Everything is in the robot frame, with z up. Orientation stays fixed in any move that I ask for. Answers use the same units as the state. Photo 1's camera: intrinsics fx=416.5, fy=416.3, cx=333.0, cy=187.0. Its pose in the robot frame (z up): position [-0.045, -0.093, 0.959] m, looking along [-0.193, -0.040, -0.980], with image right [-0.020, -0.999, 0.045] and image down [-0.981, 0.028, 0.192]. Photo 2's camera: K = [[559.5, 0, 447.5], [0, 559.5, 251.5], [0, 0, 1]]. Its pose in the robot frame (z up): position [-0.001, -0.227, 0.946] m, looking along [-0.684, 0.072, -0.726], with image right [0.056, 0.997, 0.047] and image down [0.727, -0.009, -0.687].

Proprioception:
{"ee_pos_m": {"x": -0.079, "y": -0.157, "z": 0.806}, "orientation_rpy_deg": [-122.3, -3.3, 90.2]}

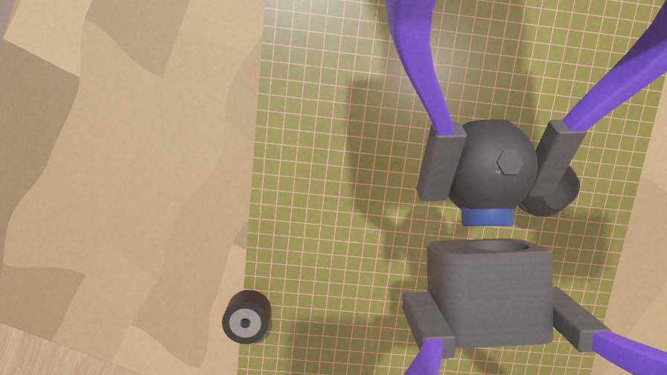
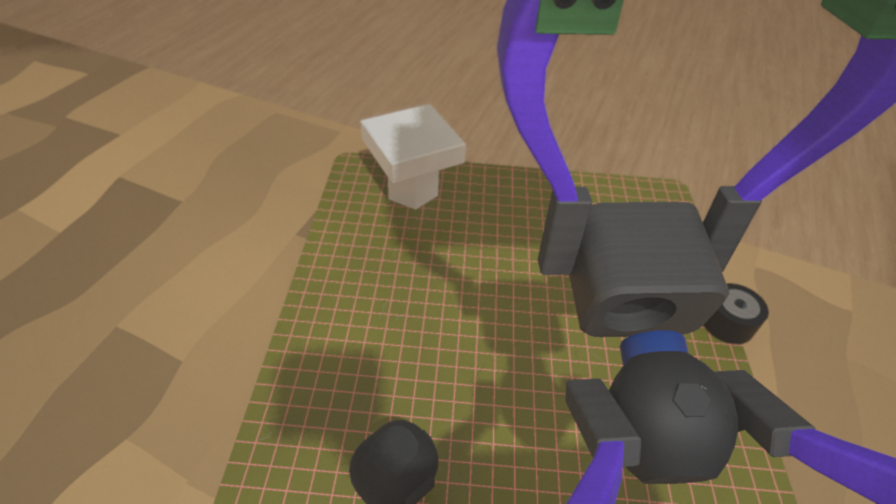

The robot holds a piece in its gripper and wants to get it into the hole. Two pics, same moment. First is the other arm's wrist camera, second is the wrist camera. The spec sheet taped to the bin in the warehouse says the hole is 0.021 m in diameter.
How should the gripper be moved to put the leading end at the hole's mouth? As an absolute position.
{"x": -0.085, "y": -0.160, "z": 0.810}
